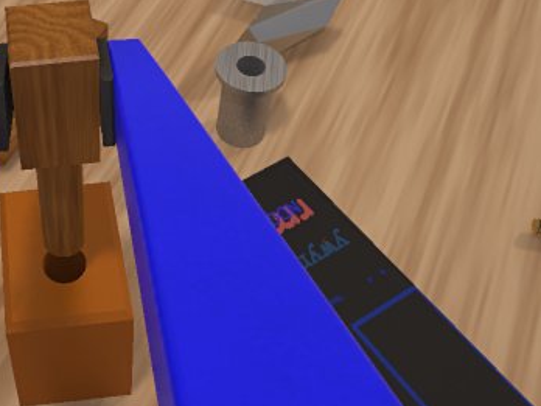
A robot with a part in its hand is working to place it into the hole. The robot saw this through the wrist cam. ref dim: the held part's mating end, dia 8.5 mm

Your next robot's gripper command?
It's lined up and straight, so guide it straight in.
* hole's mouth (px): [64, 263]
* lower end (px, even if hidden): [64, 240]
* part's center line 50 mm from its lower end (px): [52, 68]
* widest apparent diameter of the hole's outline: 44 px
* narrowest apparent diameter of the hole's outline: 39 px
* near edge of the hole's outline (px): [66, 283]
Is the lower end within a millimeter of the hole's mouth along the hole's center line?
no
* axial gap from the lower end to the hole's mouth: 8.7 mm
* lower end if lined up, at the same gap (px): [62, 240]
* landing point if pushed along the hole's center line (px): [65, 263]
